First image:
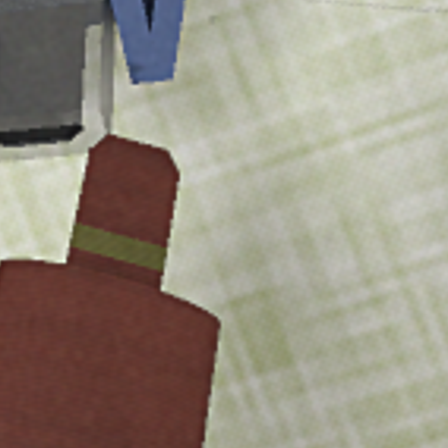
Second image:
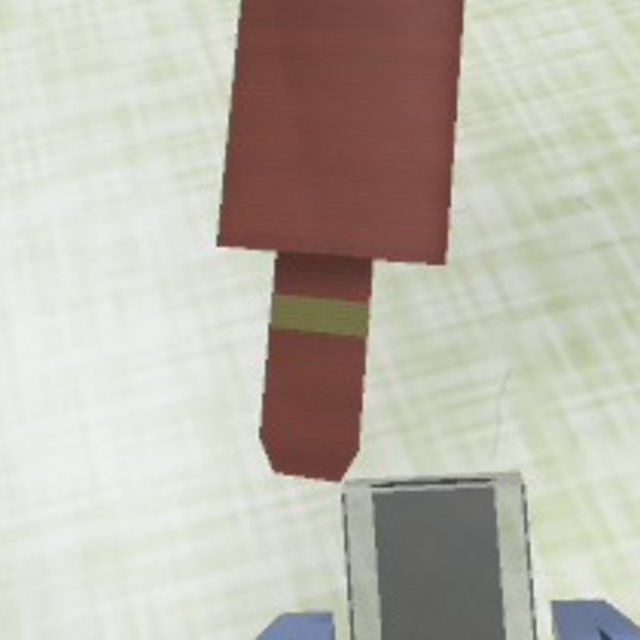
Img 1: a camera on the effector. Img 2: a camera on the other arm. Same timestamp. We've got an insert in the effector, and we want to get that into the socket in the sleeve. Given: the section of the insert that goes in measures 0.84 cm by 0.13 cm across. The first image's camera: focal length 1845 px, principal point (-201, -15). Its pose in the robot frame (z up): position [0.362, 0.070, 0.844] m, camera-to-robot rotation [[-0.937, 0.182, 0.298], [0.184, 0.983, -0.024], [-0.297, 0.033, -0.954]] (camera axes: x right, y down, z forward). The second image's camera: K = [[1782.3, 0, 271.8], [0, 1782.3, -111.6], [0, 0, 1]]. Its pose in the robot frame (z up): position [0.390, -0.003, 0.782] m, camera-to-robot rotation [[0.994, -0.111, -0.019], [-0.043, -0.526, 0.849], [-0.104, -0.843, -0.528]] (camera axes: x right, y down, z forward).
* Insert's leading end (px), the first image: (137, 144)
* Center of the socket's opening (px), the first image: (34, 136)
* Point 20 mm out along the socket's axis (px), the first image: (21, 310)
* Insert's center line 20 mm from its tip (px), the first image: (101, 330)
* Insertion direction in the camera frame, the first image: [0.15, -0.68, 0.72]
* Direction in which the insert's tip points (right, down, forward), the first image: [0.26, -0.74, 0.62]
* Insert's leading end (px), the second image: (308, 477)
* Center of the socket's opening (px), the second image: (432, 482)
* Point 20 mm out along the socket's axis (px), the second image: (412, 205)
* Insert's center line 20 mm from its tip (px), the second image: (331, 207)
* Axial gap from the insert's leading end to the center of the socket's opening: 0.5 mm
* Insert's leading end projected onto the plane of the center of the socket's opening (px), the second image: (309, 484)
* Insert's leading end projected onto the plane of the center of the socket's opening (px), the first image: (137, 140)
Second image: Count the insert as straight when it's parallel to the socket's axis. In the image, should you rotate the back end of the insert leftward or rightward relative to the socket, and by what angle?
Leftward, 8.6°
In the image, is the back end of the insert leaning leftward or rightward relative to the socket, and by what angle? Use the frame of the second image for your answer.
Rightward, 8.6°
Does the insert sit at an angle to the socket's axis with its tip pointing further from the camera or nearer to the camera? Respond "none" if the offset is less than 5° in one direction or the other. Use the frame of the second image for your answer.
none
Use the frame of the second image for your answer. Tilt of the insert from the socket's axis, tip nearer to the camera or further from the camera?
Nearer
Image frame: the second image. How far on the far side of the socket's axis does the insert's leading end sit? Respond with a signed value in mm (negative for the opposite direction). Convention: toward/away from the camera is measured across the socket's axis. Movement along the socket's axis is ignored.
+2.1
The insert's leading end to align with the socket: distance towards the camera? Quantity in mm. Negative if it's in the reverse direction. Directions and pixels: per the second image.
+2.1
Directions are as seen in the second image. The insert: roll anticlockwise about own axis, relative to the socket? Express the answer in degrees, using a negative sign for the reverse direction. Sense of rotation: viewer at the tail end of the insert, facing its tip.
-24.0
